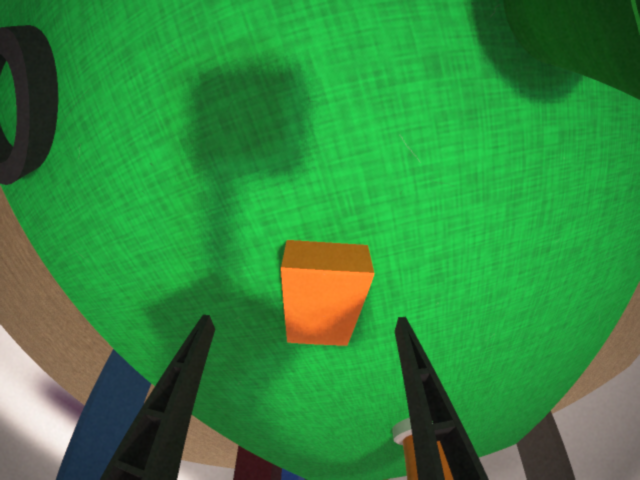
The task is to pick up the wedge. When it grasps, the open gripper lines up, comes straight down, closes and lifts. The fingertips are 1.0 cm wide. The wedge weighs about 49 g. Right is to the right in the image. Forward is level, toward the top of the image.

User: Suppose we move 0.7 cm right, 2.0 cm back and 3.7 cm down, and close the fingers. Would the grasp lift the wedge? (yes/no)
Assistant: yes

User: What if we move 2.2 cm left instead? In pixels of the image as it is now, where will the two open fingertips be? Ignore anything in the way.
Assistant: (171, 318) and (345, 325)

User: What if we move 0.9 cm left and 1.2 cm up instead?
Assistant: (187, 340) and (380, 346)

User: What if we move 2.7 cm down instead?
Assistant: (227, 283) and (386, 284)

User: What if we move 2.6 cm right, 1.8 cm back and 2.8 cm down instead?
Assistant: (279, 308) and (425, 305)

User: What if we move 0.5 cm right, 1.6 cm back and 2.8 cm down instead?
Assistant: (243, 303) and (391, 303)

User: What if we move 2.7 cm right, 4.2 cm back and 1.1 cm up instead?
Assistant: (278, 392) and (432, 386)

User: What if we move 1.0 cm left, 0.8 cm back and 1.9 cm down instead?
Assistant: (209, 302) and (367, 305)

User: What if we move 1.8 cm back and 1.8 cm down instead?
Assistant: (230, 319) and (383, 320)
